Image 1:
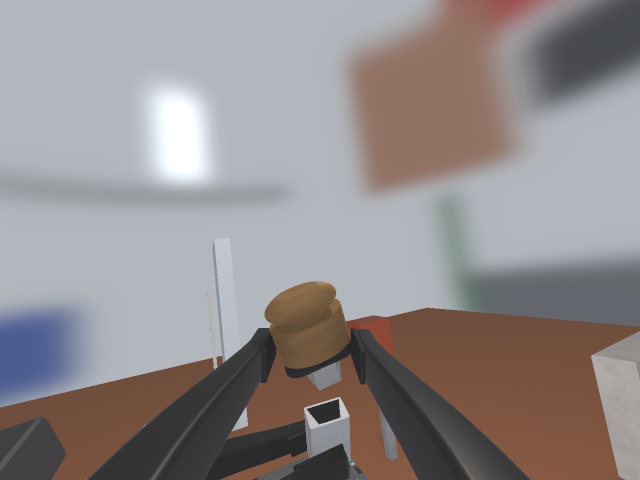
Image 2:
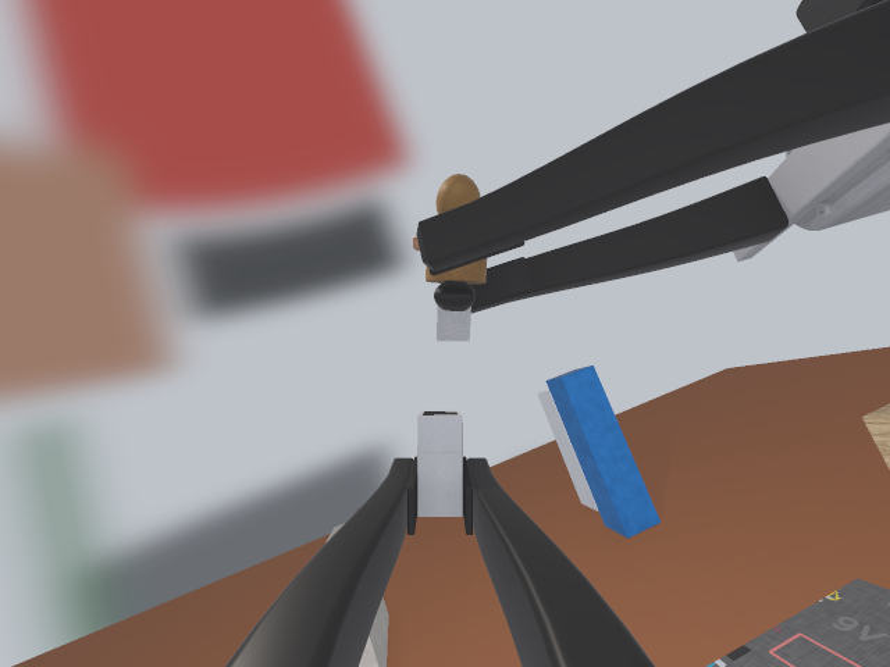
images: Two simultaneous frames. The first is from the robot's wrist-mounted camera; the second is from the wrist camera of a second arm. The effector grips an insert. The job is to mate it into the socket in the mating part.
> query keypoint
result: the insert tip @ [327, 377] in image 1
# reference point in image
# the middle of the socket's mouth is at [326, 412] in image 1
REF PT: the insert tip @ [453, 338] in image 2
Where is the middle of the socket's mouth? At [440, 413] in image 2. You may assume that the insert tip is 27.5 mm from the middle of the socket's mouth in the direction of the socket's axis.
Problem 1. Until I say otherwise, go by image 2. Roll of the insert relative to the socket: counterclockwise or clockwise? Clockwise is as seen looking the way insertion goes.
clockwise
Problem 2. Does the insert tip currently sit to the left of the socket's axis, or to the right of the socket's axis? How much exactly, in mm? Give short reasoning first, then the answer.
Tip at [453, 338], socket at [440, 413]
Gap along the axis ≈ 27.5 mm
Pushed straight in, it lands at [454, 413]
Its miss has a component of 13.7 px right
Scale that way ≈ 2.74 px/mm
Offset = 13.7 / 2.74 = 5.0 mm
Final answer: 5.0 mm right
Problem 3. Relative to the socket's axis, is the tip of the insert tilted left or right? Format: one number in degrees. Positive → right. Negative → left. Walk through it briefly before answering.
Tip at [453, 338]
50 mm back along its center line: [458, 200]
If it were straight, that would be at [453, 211]
The difference has a component of 4.7 px right
At about 2.67 px/mm, that's 4.7 / 2.67 = 1.8 mm
Its back end leans asin(1.8 / 50) = 2° that way, so its tip points left
Final answer: -2
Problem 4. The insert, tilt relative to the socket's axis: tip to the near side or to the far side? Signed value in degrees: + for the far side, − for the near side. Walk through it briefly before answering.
If it were straight, the insert would be seen about 97° from end-on
It's seen about 84° from end-on
Its back end leans 97 - 84 = 13° to the near side, so its tip points to the far side
Final answer: 13
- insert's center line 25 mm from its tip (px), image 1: [314, 341]
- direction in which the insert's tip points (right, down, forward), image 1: [0.27, 0.90, 0.33]
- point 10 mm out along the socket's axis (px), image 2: [440, 385]
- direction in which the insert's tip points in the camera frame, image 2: [-0.03, 0.99, 0.12]
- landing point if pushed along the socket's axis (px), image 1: [329, 419]
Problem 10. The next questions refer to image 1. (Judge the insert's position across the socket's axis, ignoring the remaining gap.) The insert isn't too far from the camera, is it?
No, it isn't.
